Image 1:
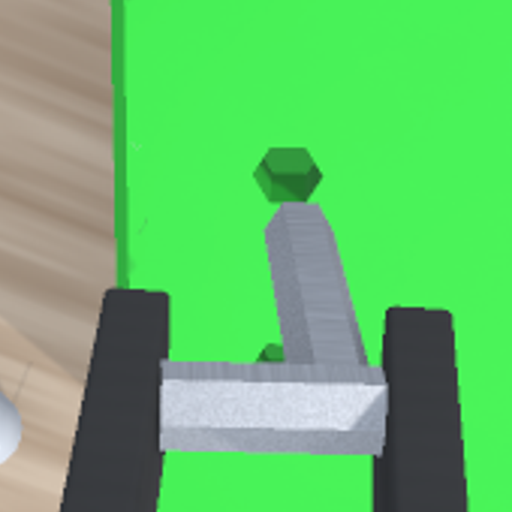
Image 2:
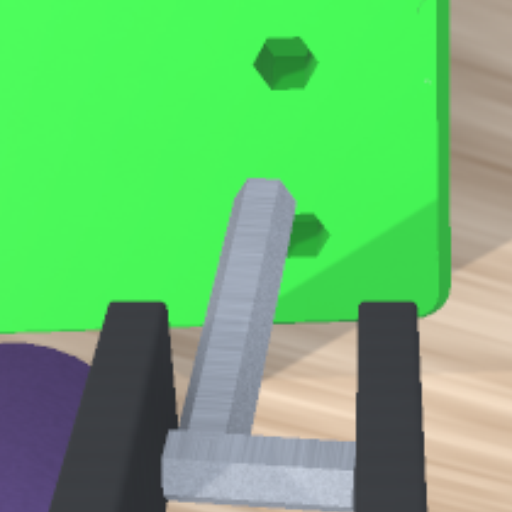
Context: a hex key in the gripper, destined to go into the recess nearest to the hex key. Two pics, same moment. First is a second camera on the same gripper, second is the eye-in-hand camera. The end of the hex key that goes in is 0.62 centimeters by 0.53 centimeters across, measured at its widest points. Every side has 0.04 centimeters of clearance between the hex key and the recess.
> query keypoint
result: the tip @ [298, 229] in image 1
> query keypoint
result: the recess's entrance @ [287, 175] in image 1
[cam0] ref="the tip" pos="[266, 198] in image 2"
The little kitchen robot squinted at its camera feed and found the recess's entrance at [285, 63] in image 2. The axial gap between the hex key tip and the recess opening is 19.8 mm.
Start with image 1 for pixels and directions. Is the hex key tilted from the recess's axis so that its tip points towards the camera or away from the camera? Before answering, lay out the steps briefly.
Tip at [298, 229]
30 mm back along its center line: [330, 377]
If it were straight, that would be at [287, 409]
The difference has a component of 32.8 px towards the camera
At about 11.98 px/mm, that's 32.8 / 11.98 = 2.7 mm
Its tail end leans asin(2.7 / 30) = 5° that way, so its tip points away from the camera
=> Away

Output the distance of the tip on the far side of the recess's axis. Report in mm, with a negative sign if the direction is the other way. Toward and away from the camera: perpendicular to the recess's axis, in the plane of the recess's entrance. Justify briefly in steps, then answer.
Image 1: tip at [298, 229], recess at [287, 175]
Image 2: tip at [266, 198], recess at [285, 63]
Let g be the gap along the axis, d the offset away from image 1's camera, and s the offset to the right in image 1
s ≈ 1.4 mm
In image 1 it looks 4.6 mm out along the axis: 0.41 g + 0.91 d - 0.01 s = 4.6
In image 2 it looks 12.9 mm out along the axis: 0.48 g - 0.87 d + 0.09 s = 12.9
Solving: g = 19.7 mm, d = -3.8 mm
=> -3.8

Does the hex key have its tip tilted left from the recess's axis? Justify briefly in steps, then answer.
Tip at [298, 229]
30 mm back along its center line: [330, 377]
If it were straight, that would be at [287, 409]
The difference has a component of 40.6 px right
At about 13.84 px/mm, that's 40.6 / 13.84 = 2.9 mm
Its tail end leans asin(2.9 / 30) = 6° that way, so its tip points left
=> Yes

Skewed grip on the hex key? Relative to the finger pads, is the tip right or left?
Left
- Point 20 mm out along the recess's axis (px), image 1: [280, 267]
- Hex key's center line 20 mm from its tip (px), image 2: [234, 340]
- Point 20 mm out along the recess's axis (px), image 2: [278, 166]
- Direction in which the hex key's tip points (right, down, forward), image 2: [0.09, -0.73, 0.67]
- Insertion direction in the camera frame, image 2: [-0.01, -0.67, 0.74]
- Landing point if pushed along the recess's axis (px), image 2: [274, 95]
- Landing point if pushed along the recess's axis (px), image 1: [303, 141]

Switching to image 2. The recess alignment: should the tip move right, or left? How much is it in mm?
1.0 mm right

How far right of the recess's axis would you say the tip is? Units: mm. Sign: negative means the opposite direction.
-1.0
